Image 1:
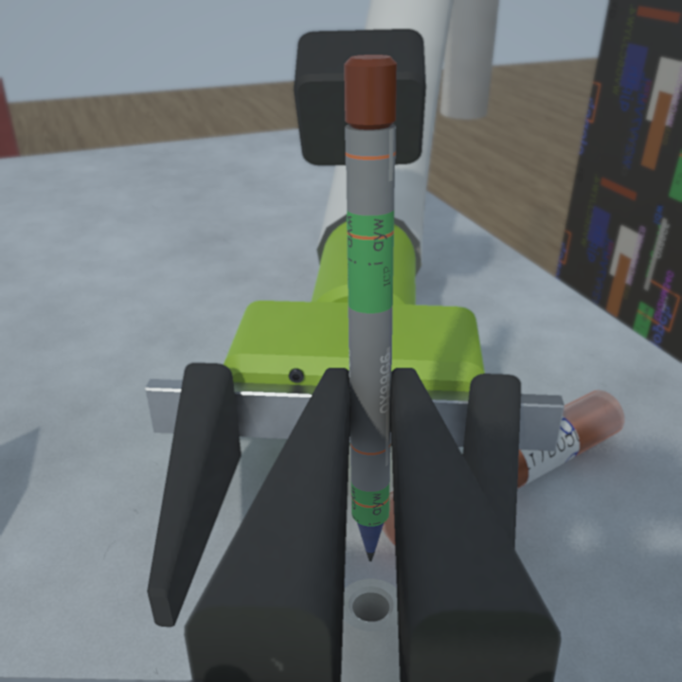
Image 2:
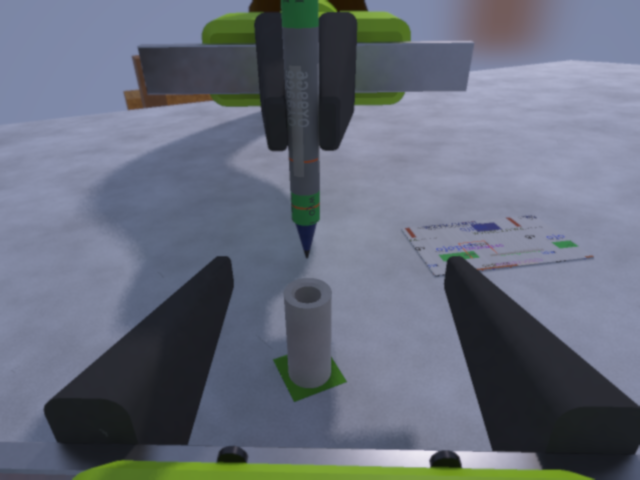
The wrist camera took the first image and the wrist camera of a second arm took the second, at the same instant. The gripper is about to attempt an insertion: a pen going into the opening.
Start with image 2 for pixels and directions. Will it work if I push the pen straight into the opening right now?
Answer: Yes. It's lined up and straight, so push it straight in.
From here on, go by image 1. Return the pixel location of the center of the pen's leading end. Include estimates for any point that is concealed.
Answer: [370, 560]
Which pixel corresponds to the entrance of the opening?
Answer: [370, 603]
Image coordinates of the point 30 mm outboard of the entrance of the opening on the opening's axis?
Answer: [370, 504]
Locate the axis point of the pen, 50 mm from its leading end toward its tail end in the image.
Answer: [370, 367]
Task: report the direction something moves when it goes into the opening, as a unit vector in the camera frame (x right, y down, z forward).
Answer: [0.02, 0.89, 0.46]
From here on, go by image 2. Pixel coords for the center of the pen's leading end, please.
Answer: [307, 257]
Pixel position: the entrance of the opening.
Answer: [307, 292]
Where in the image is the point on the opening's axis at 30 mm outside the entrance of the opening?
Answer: [305, 210]
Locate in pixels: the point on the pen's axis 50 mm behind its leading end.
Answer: [302, 88]
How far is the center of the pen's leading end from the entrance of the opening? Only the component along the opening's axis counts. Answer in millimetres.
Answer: 13.6 mm
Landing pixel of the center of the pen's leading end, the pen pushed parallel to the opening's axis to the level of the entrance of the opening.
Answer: [308, 292]
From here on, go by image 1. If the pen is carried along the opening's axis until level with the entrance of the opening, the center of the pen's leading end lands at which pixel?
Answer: [370, 603]
